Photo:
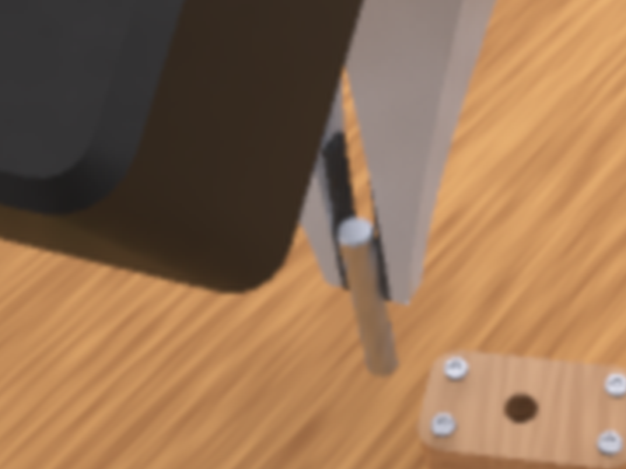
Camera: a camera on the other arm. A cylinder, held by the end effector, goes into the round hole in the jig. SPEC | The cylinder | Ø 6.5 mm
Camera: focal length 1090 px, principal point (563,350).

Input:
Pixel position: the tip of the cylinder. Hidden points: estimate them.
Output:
(382,365)

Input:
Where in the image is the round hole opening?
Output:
(520,408)

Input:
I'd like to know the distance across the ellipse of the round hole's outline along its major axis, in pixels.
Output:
35

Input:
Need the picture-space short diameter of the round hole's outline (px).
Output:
30

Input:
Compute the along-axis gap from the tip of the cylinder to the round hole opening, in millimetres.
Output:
6.9

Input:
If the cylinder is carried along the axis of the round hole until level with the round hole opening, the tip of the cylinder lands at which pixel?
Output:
(387,383)

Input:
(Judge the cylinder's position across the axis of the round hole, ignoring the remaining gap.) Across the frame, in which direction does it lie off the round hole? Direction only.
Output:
left

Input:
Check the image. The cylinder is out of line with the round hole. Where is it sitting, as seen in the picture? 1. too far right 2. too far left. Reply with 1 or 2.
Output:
2

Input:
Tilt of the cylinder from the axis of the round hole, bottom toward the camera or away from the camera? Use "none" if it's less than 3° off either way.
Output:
none

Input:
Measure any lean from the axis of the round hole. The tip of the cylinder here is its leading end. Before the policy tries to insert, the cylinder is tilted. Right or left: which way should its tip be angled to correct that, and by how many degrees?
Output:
Right, 2 degrees

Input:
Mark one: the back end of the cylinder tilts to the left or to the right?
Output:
right

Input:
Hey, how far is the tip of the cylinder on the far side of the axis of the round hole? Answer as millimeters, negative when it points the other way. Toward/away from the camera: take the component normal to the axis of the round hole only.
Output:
12.1

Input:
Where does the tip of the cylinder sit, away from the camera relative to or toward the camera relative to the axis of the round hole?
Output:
away
